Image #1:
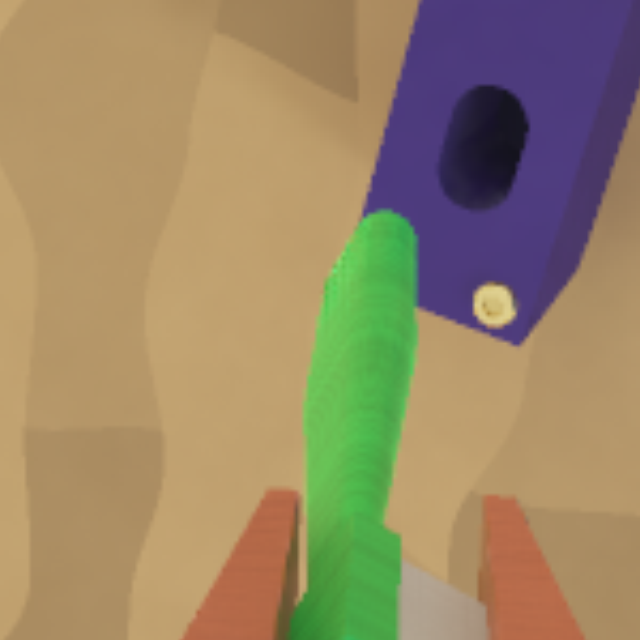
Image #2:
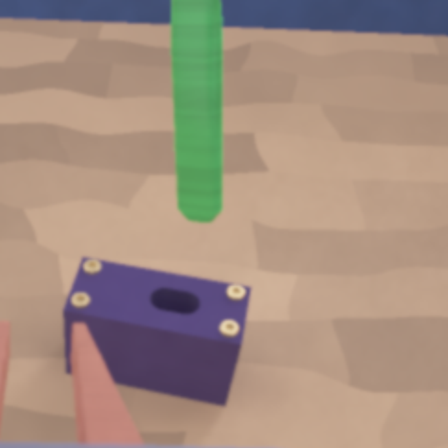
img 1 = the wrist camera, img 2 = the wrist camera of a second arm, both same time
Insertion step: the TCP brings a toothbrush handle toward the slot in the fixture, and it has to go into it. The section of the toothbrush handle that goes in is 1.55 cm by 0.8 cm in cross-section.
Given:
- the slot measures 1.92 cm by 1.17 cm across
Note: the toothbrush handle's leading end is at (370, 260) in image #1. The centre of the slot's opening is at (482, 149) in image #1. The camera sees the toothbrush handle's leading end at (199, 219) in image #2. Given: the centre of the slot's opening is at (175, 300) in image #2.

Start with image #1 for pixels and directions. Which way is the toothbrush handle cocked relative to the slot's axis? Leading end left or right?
left
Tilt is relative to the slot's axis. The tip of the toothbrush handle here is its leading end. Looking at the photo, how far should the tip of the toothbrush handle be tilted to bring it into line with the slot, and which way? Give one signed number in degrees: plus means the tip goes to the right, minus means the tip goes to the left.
17°
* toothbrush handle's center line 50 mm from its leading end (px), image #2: (196, 62)
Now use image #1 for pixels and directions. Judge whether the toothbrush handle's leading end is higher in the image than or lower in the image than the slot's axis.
lower
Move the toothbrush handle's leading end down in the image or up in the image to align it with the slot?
up
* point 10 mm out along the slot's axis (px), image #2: (177, 282)
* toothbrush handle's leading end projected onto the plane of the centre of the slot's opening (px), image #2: (186, 306)
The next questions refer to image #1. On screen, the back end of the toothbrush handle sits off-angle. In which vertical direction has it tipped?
Up
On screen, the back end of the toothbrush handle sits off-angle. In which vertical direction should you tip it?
Down
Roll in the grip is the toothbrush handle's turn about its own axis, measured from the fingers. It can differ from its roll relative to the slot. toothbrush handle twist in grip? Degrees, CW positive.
+29°
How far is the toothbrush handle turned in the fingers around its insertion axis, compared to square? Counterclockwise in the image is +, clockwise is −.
-29°
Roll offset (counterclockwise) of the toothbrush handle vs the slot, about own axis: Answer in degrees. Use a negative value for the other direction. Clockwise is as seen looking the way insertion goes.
-14
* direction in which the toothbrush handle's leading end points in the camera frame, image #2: [0.12, 0.81, 0.57]
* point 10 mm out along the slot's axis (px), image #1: (464, 166)
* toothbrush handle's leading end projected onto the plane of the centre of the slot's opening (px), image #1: (462, 174)
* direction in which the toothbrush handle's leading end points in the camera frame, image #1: [-0.03, -0.36, 0.93]
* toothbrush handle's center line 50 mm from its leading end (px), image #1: (361, 362)
